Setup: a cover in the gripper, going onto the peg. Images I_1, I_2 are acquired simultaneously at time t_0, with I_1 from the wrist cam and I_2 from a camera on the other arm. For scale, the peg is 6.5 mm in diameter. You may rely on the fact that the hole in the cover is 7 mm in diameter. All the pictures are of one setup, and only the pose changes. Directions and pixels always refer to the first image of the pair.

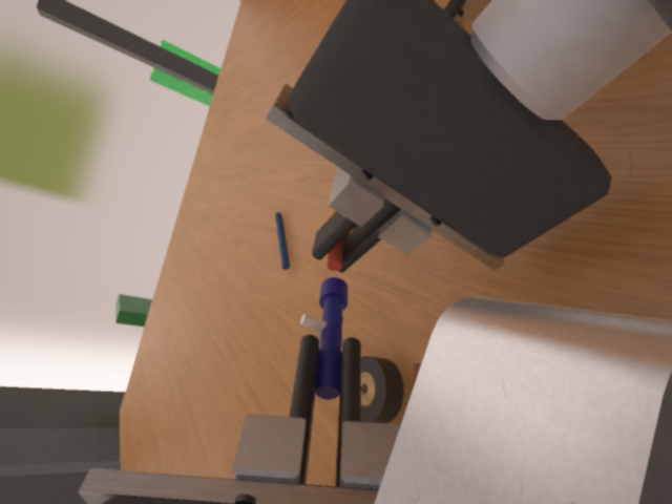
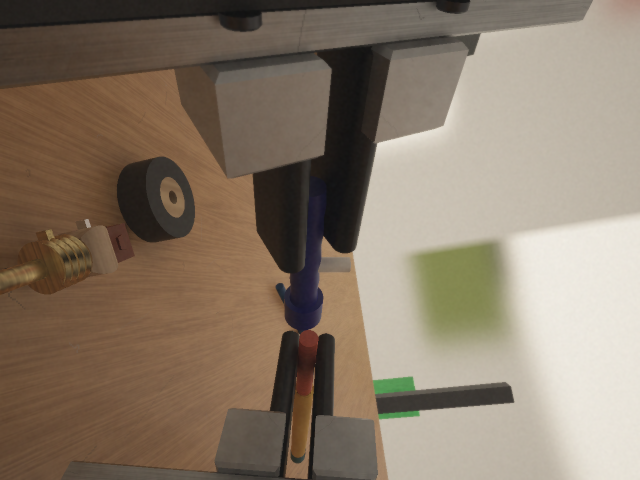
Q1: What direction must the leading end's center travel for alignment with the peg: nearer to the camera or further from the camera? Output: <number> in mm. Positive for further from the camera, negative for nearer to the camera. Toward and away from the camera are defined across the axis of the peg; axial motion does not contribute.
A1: -3

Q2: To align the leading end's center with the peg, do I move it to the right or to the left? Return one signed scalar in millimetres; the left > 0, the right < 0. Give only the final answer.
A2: 1
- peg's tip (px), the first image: x=334, y=265

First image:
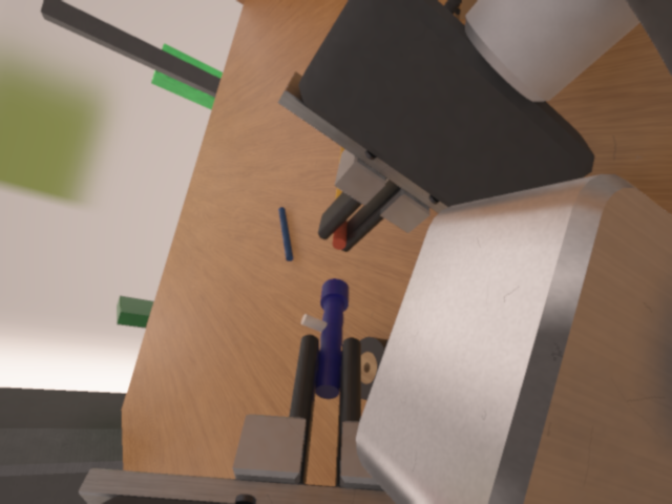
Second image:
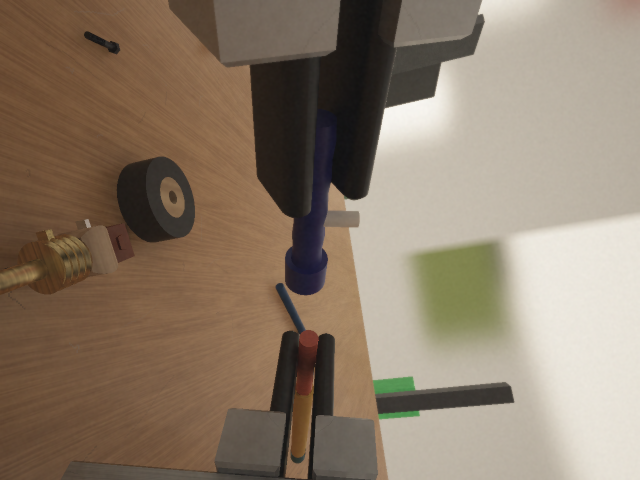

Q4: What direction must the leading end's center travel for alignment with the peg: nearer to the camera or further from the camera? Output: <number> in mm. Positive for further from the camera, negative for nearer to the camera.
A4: -5
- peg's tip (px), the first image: x=338, y=244

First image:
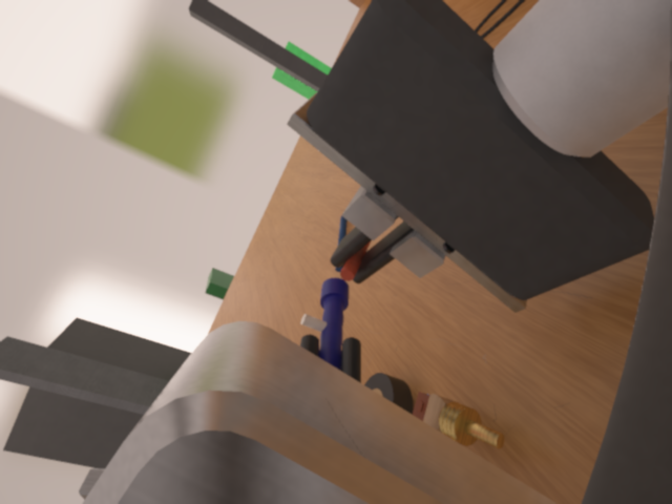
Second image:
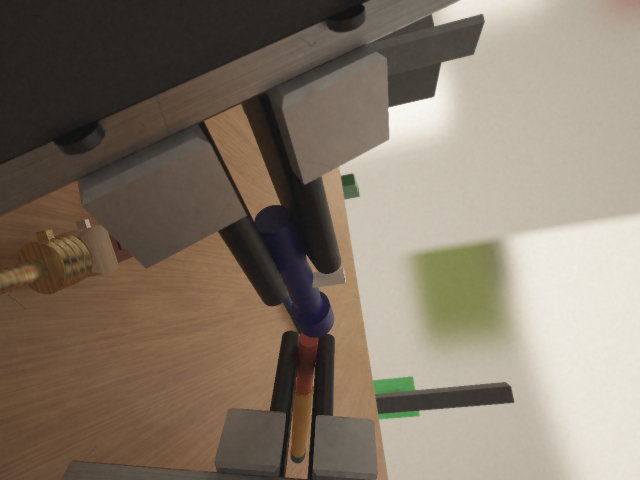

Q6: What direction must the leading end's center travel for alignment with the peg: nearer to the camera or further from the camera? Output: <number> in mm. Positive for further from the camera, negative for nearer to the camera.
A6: -1

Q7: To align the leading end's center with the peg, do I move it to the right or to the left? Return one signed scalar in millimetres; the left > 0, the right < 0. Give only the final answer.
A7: -2
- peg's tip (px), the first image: x=346, y=275
